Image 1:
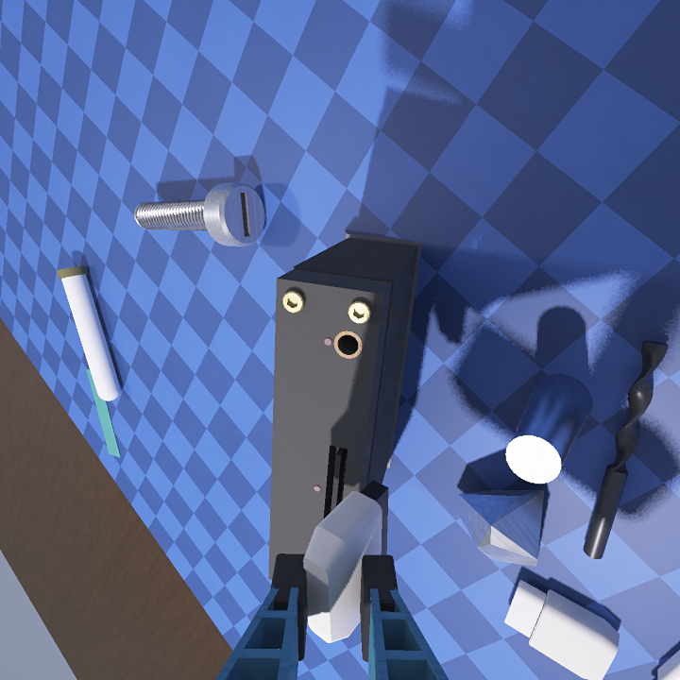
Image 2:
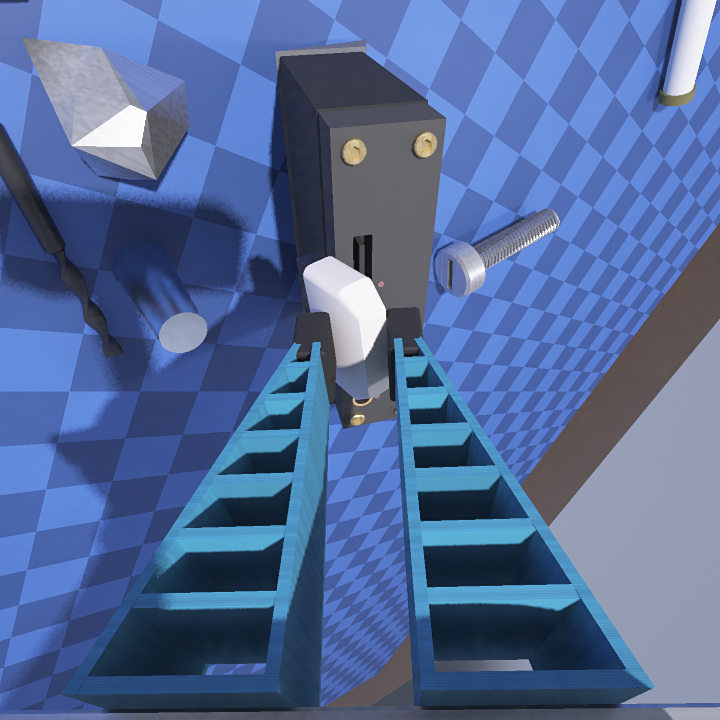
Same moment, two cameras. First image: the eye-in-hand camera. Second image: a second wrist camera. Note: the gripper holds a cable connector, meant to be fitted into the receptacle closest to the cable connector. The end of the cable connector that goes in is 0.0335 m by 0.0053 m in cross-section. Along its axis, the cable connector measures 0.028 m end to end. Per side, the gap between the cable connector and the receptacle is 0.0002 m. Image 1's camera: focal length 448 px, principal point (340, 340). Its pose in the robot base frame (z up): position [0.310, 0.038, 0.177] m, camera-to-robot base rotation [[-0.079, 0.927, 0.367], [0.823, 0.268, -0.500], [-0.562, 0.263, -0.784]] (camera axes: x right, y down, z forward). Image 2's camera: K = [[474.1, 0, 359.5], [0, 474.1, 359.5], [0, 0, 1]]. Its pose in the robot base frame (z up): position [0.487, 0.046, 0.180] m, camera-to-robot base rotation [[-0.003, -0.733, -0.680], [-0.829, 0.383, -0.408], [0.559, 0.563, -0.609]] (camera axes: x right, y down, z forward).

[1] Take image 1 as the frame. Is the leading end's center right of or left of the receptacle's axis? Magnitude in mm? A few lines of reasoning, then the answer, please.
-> Leading end at (380, 528), receptacle at (334, 492)
Gap along the axis ≈ 8.7 mm
Pushed straight in, it lands at (385, 508)
Its miss has a component of 53.2 px right
Scale that way ≈ 3.26 px/mm
Offset = 53.2 / 3.26 = 16.3 mm
Answer: right, 16.3 mm
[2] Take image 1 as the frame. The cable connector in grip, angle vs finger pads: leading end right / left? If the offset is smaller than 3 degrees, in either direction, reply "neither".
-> right
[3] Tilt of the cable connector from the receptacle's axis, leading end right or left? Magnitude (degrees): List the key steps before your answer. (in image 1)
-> Leading end at (380, 528)
20 mm back along its center line: (337, 578)
If it were straight, that would be at (365, 585)
The difference has a component of 28.3 px left
At about 4.03 px/mm, that's 28.3 / 4.03 = 7.0 mm
Its rear end leans asin(7.0 / 20) = 20° that way, so its leading end points right
Answer: right, 20 degrees
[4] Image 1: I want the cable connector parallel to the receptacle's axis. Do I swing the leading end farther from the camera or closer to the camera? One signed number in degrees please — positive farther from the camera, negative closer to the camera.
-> 10
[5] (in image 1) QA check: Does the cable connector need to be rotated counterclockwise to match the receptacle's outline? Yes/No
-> No
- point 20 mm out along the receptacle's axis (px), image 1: (314, 539)
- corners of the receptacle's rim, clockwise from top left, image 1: (329, 444), (347, 449), (338, 535), (322, 531)
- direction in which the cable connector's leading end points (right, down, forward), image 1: [0.61, -0.34, 0.72]
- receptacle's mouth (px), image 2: (362, 286)
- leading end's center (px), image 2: (314, 308)
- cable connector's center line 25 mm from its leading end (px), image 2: (368, 348)
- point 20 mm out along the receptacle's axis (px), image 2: (381, 326)
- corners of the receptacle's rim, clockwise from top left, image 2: (352, 236), (372, 234), (371, 328), (354, 331)
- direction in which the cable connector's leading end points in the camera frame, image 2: [-0.60, -0.47, 0.65]
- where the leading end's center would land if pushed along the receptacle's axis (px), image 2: (309, 291)
